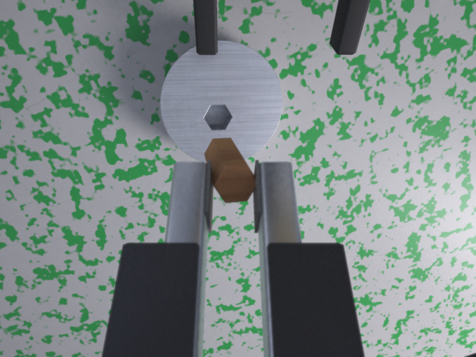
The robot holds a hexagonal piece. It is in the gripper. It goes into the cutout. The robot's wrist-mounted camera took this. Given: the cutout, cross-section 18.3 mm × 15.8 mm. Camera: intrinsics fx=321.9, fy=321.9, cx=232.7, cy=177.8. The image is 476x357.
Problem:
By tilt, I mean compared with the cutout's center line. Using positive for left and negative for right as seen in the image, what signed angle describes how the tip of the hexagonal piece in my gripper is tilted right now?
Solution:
2°

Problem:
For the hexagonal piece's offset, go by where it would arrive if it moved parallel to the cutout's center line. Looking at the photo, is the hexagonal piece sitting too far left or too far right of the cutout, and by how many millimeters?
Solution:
Too far left, 5 mm
